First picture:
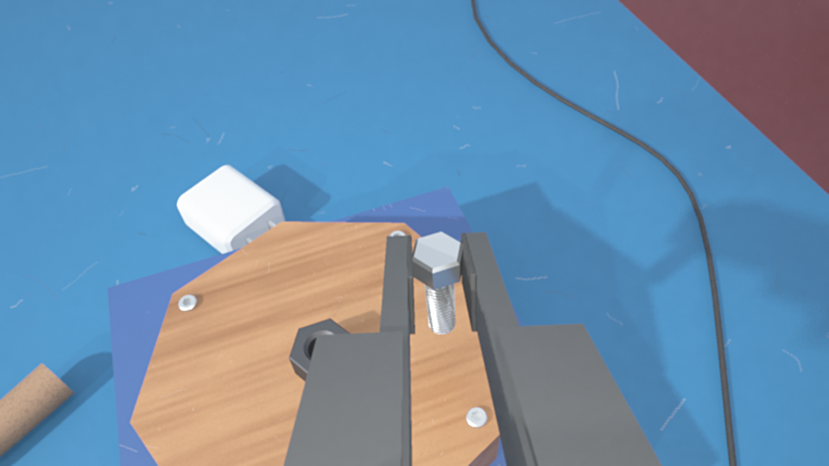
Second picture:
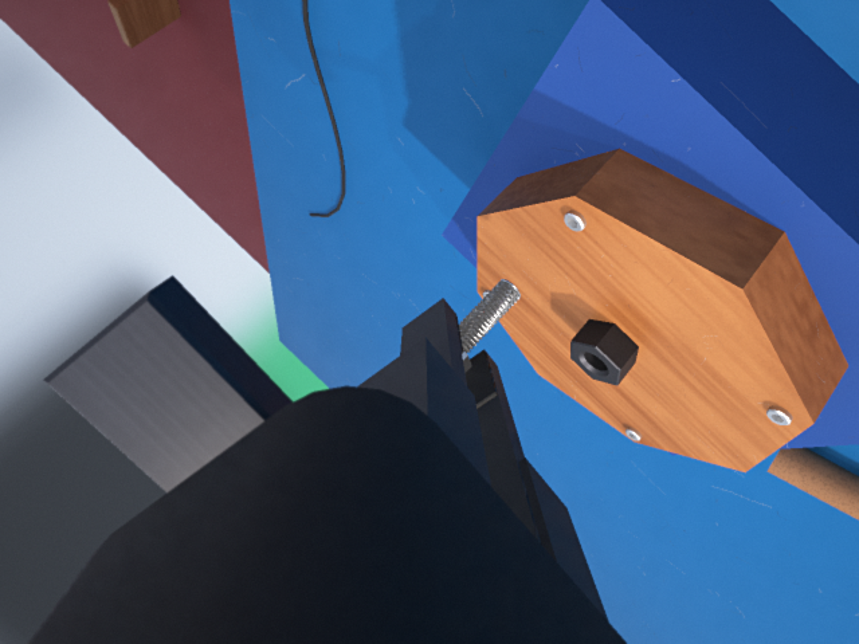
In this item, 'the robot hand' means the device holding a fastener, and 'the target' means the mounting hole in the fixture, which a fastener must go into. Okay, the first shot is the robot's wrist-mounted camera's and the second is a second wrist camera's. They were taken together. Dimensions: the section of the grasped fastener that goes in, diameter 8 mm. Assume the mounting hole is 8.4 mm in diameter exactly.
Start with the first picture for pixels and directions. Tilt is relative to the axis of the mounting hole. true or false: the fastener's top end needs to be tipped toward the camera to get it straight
true
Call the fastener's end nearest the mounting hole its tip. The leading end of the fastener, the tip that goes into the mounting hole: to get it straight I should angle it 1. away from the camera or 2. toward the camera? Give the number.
1
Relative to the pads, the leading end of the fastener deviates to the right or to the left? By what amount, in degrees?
2° right
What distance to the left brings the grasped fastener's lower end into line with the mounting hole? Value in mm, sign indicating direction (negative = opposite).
+35.8
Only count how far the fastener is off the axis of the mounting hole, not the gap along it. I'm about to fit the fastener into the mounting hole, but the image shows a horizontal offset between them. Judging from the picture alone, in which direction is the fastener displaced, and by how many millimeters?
Right, 35.8 mm.
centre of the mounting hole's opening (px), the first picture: (321, 346)
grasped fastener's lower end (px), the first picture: (442, 323)
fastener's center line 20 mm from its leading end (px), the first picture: (439, 280)
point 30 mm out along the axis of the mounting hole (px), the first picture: (303, 290)
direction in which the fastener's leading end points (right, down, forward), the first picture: [0.07, 0.68, 0.73]
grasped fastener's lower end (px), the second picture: (510, 288)
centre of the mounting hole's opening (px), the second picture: (593, 364)
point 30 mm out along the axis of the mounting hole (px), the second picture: (535, 436)
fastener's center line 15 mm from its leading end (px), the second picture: (477, 324)
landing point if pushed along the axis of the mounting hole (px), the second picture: (521, 276)
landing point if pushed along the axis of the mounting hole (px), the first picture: (442, 332)
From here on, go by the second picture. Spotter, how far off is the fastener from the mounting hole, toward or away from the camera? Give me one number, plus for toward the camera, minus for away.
+14.1 mm
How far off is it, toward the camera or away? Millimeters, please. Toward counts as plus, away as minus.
+14.1 mm
